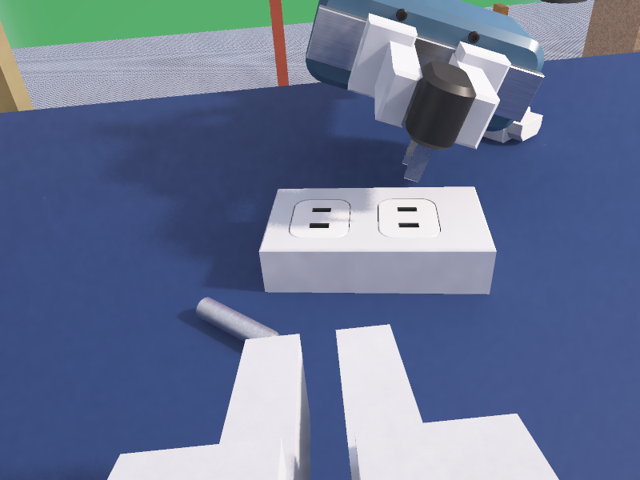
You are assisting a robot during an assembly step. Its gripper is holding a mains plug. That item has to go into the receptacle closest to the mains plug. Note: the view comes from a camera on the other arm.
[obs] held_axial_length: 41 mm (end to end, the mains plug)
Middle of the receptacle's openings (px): (407, 217)
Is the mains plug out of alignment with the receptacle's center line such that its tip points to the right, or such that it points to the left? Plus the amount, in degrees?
Left, 18°
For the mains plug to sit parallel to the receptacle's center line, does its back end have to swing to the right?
No
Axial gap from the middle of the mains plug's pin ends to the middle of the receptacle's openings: 21.3 mm
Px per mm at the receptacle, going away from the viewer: 1.2
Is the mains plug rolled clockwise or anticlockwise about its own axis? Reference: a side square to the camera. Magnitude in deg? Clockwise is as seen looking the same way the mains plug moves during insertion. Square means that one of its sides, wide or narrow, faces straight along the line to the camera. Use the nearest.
Anticlockwise, 13°
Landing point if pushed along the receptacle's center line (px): (407, 217)
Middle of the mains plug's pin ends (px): (409, 172)
